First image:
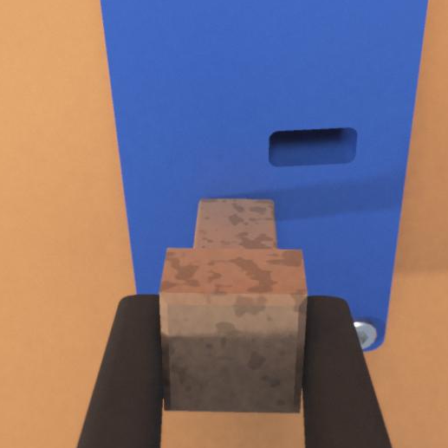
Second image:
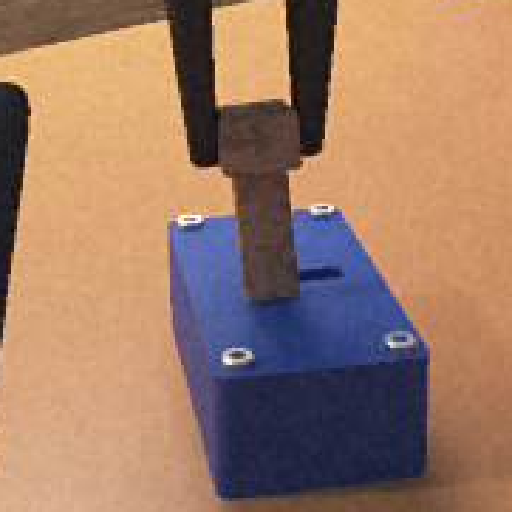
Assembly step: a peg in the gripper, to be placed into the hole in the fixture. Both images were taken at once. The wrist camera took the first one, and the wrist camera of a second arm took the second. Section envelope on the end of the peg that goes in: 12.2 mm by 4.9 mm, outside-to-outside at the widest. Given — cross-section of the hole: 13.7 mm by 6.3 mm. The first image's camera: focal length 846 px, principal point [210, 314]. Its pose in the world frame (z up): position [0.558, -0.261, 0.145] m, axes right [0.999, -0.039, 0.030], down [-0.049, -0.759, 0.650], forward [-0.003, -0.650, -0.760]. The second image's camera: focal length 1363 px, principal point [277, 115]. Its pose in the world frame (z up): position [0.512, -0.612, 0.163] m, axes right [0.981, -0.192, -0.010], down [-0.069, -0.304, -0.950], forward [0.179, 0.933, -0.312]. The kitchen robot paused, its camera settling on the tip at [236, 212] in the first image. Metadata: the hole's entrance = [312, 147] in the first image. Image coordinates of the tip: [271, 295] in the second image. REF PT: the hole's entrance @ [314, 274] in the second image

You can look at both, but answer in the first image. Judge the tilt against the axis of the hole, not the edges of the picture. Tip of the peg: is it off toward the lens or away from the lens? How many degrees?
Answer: Away from the lens, 10°
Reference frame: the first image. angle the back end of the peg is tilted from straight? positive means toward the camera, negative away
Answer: +10°
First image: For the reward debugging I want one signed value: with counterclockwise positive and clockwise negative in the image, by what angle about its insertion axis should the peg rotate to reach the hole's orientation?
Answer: 2°
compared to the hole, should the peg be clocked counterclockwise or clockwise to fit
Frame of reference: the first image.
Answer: counterclockwise
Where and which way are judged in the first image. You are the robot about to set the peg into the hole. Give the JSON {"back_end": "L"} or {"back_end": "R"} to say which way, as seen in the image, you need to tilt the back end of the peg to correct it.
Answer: {"back_end": "R"}
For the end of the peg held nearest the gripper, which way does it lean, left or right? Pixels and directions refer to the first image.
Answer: left
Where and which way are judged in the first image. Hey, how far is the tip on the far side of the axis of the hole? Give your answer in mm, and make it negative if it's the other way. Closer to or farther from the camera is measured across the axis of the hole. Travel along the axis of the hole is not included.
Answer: 8.9
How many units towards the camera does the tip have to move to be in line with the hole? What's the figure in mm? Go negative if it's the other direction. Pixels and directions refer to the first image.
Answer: 8.9
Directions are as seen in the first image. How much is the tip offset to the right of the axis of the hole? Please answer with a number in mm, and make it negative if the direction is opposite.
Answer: -13.6
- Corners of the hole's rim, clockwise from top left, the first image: [268, 131], [358, 127], [355, 163], [268, 167]
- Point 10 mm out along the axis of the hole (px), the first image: [320, 181]
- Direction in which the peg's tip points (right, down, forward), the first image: [0.04, -0.51, 0.86]
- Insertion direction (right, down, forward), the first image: [-0.03, -0.65, 0.76]
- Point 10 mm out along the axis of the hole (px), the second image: [314, 235]
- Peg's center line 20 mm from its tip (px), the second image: [262, 209]
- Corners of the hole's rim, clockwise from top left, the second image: [283, 271], [339, 266], [346, 277], [288, 282]
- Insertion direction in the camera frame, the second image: [0.01, 0.95, 0.31]
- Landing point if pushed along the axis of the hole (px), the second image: [271, 299]
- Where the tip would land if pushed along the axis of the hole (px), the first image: [236, 209]
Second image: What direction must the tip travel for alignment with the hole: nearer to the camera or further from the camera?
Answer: Further
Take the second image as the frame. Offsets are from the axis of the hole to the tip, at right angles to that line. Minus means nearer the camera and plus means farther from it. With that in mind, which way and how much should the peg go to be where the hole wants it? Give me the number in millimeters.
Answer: +13.1 mm
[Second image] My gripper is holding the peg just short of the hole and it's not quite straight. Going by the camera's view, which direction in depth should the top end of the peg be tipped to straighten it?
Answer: Toward the camera
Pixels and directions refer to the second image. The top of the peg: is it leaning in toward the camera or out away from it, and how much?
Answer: Out away from the camera, 9 degrees
